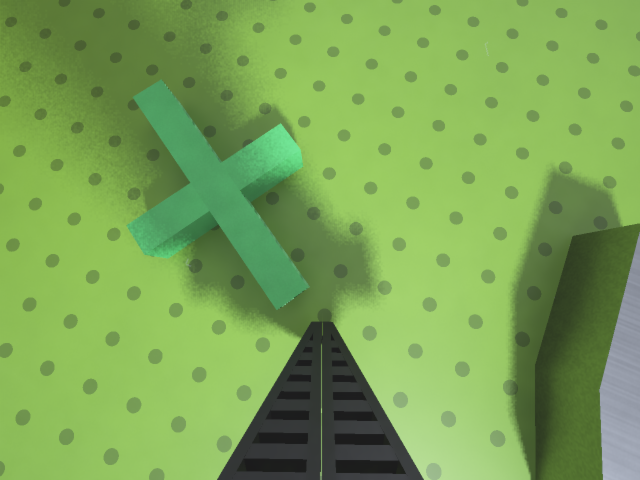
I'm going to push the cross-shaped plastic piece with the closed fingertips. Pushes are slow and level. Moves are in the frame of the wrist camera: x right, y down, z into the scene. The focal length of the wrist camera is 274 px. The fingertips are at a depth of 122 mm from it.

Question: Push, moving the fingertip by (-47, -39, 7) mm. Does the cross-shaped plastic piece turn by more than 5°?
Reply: Yes.
